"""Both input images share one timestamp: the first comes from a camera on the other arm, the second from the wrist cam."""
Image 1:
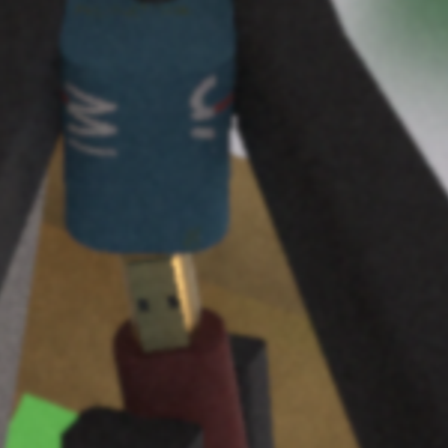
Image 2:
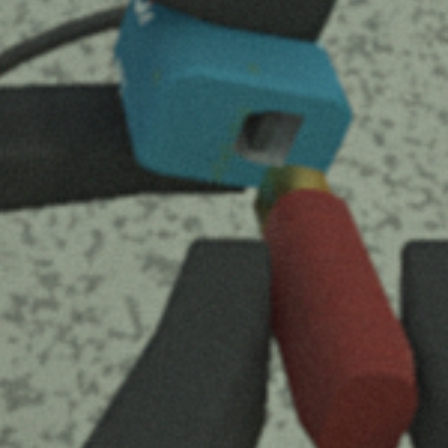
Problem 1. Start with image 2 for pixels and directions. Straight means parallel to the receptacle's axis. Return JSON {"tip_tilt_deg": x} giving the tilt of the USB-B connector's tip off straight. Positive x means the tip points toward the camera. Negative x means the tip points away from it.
{"tip_tilt_deg": -12}
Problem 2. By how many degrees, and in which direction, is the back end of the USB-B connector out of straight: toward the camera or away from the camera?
12°, toward the camera
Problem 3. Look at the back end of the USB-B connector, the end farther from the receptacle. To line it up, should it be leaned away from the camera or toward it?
Away
